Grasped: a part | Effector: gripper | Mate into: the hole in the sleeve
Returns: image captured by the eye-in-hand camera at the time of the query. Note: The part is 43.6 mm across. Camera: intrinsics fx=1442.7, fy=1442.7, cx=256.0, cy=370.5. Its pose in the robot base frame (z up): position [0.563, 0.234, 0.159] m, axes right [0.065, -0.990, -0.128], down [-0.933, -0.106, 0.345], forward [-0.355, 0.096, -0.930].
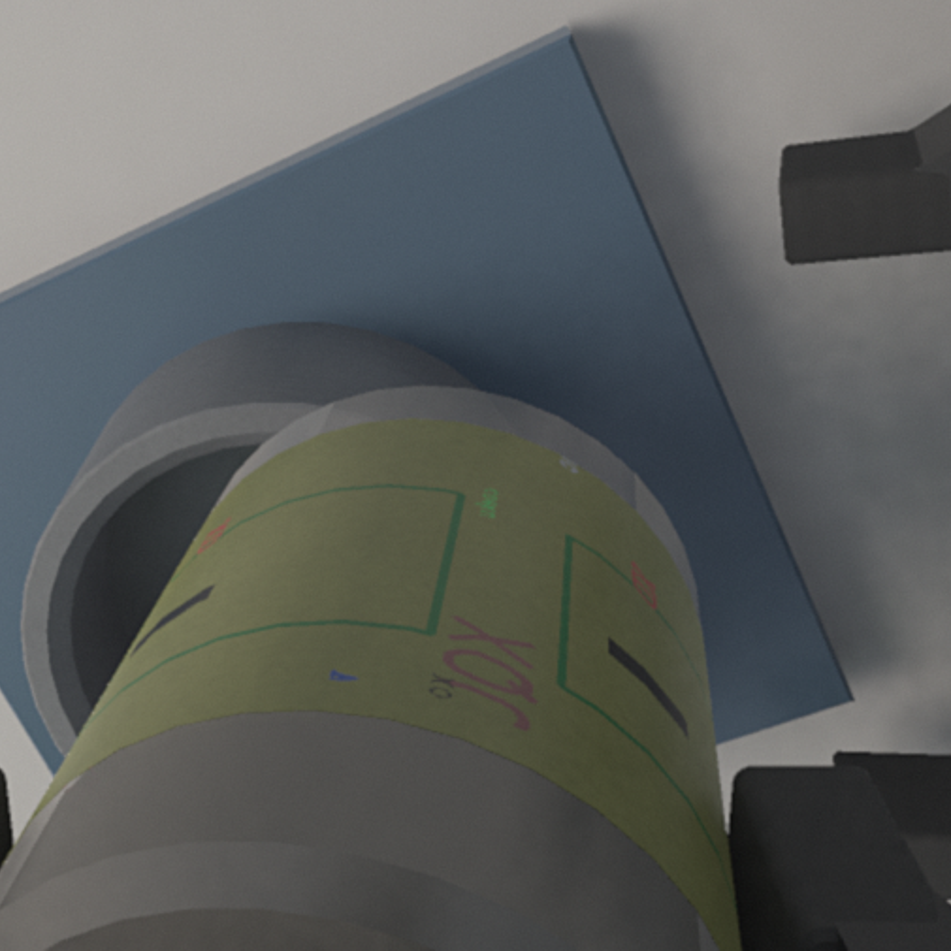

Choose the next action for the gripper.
Tilt the part's tail end 5° right, pivoting on its leading end. Move the part 13.7 mm left and 15.5 mm away from the camera. Then push it straight in.
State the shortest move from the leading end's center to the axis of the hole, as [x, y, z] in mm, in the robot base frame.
[-15.3, 13.9, 0.0]
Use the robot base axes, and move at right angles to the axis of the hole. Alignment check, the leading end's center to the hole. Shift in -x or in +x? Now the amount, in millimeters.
-x, 15.3 mm
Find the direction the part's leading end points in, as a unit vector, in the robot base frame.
[0.00, -0.10, -1.00]
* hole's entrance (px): (287, 659)
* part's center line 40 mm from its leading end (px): (373, 920)
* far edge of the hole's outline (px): (268, 844)
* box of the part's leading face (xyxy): [223, 400, 673, 798]
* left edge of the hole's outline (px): (66, 628)
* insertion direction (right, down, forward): [0.13, -0.34, 0.93]
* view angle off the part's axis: 30°
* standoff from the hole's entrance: 13.3 mm
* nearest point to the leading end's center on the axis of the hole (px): (271, 735)
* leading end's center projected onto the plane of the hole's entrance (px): (441, 541)
